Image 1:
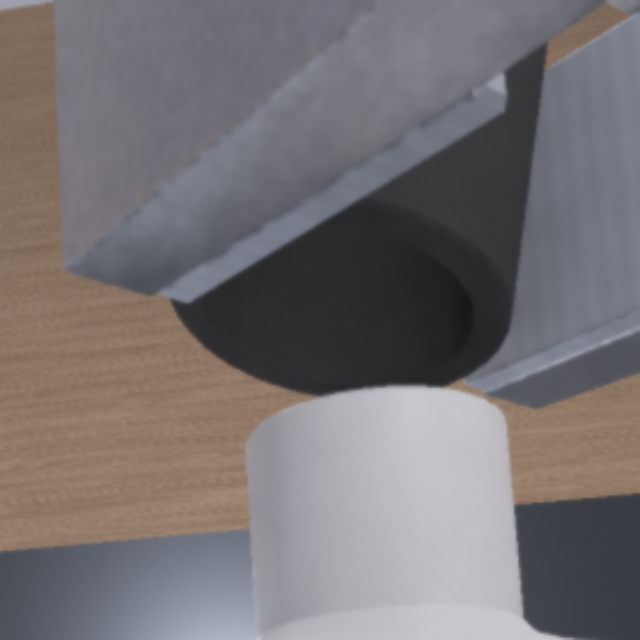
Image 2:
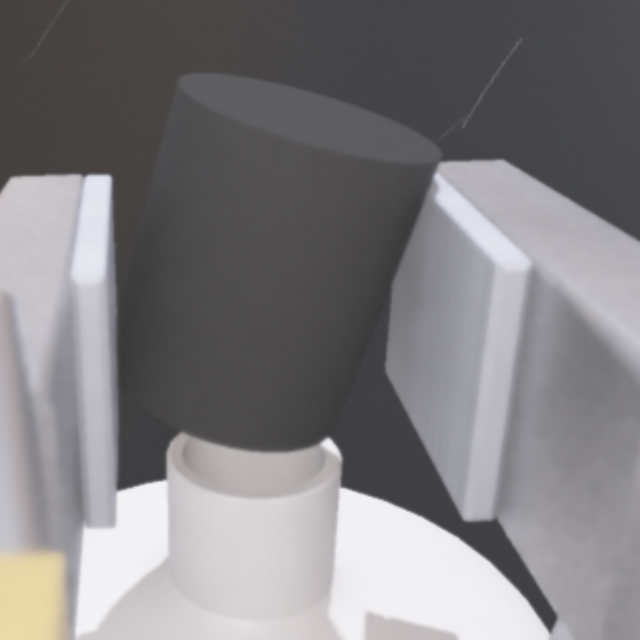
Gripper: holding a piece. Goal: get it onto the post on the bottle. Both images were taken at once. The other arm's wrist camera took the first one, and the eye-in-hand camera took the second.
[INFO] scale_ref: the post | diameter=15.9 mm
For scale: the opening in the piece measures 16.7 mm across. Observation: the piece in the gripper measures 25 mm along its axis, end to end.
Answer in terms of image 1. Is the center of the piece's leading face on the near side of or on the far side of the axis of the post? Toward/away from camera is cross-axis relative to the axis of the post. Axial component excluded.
near side
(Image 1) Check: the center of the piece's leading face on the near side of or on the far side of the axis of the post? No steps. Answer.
near side
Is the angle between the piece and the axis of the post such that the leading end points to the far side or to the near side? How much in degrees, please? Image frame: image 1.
10° to the near side
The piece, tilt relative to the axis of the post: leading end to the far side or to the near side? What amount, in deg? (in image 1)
10° to the near side
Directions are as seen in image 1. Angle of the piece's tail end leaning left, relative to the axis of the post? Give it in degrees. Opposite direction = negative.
-12
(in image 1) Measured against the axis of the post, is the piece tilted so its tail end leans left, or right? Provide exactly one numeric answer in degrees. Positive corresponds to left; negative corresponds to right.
-12
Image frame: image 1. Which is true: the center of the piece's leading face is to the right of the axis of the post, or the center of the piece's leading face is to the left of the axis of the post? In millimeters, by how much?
1.8 mm left
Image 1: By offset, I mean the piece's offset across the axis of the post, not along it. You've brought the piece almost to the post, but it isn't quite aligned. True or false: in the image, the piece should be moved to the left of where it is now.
False
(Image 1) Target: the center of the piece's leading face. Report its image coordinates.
[335, 311]
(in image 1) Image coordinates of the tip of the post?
[373, 433]
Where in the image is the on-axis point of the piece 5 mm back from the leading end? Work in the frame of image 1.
[347, 242]
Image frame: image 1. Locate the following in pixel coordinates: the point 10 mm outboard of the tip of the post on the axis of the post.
[363, 282]
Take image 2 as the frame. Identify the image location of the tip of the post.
[253, 452]
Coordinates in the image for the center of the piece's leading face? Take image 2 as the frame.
[220, 386]
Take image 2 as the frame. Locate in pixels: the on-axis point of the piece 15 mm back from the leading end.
[271, 230]
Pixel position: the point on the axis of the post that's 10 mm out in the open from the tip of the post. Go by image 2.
[255, 354]
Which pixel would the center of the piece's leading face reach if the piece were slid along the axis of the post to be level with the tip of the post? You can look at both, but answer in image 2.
[219, 456]
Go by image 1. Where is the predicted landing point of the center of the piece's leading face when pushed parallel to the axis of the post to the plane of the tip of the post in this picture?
[342, 422]
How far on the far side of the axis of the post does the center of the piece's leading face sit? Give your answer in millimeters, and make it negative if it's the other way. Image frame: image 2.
-0.8
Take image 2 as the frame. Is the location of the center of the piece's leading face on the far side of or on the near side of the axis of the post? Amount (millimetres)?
0.8 mm to the near side
